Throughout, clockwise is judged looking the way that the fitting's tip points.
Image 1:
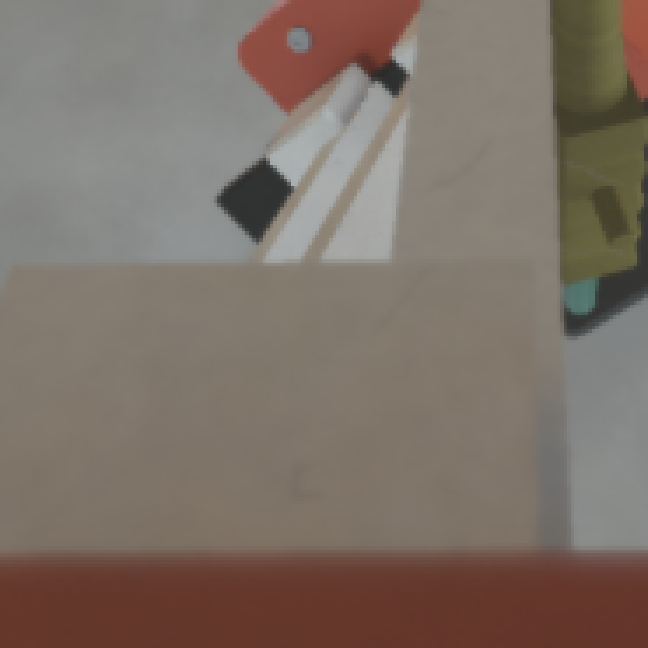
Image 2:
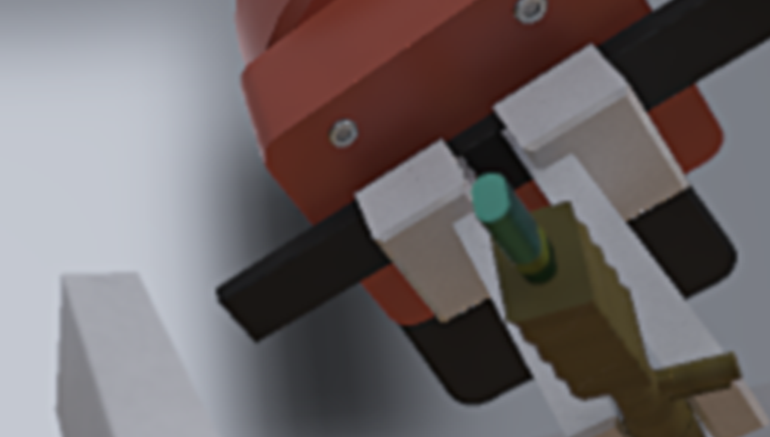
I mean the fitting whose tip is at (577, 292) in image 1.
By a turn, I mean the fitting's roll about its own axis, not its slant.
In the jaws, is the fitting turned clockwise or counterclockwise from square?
Counterclockwise

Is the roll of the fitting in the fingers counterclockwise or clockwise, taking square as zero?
Counterclockwise
